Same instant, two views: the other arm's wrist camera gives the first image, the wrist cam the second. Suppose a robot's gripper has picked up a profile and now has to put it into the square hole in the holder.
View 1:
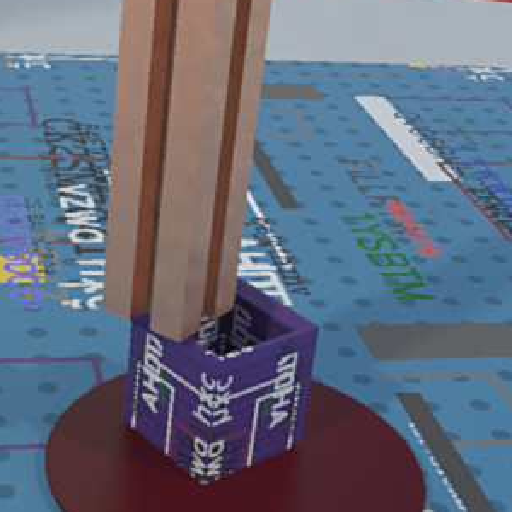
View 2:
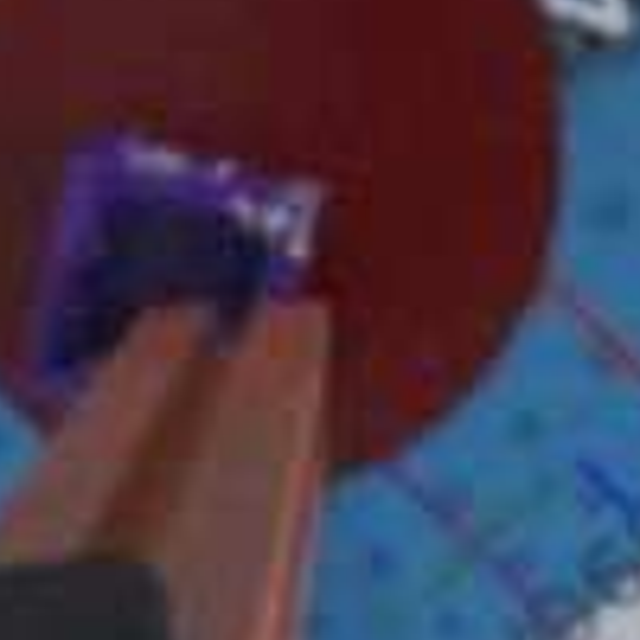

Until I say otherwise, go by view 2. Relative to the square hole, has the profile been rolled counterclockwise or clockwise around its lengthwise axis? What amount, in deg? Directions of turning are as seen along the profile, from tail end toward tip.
Counterclockwise, 16°
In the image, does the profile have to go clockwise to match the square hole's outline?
Yes.
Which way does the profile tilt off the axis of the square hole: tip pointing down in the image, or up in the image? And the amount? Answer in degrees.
0°
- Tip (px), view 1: [167, 308]
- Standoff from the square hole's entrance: 0.1 cm
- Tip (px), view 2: [236, 392]
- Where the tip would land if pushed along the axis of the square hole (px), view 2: [237, 390]
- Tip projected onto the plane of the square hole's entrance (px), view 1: [167, 314]
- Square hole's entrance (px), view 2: [161, 311]
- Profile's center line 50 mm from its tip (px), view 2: [189, 517]
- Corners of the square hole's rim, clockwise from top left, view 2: [93, 190], [279, 241], [227, 426], [50, 377]
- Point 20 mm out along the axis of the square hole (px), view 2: [138, 345]
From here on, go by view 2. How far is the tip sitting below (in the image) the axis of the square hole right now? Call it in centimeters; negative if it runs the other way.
0.9
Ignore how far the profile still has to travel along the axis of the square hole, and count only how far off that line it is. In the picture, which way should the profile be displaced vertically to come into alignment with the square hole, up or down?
Up
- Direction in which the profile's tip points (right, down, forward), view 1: [-0.09, 0.87, 0.49]
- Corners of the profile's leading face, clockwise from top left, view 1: [101, 308], [157, 277], [233, 308], [179, 342]
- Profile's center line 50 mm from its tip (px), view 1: [190, 80]
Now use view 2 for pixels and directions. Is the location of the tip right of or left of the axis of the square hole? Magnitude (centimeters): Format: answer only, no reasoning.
Right, 0.9 cm
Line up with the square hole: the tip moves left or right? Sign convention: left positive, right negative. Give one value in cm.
0.9
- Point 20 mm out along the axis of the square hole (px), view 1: [236, 229]
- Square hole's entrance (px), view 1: [226, 314]
